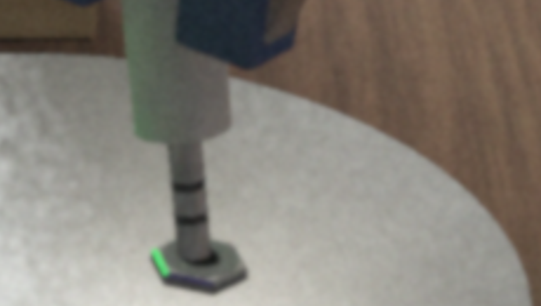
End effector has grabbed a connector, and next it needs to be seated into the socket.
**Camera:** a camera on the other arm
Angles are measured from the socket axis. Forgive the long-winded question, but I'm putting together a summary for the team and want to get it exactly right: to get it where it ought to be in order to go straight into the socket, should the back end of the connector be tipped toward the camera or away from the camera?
Toward
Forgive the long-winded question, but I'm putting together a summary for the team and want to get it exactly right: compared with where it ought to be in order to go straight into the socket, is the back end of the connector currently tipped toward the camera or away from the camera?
Away
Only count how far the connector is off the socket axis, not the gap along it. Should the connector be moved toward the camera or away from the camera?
away from the camera
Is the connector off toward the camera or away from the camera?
toward the camera
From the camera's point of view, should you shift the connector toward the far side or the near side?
The far side
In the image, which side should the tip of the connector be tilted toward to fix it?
Left
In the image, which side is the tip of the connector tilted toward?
Right
